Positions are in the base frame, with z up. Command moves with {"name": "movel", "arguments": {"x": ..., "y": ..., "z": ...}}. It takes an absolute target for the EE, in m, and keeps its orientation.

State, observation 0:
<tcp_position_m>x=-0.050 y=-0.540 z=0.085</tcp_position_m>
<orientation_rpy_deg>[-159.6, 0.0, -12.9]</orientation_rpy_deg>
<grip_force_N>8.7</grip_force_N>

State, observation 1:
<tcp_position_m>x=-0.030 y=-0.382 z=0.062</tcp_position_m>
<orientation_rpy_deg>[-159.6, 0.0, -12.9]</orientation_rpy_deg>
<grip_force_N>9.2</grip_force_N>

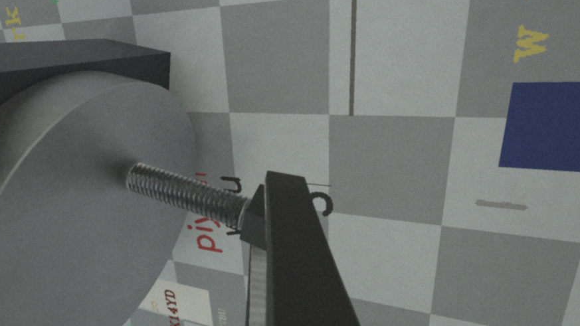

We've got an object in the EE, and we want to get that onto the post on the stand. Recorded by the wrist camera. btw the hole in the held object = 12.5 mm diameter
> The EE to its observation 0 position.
{"name": "movel", "arguments": {"x": -0.050, "y": -0.540, "z": 0.085}}
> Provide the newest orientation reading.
[-159.6, 0.0, -12.9]
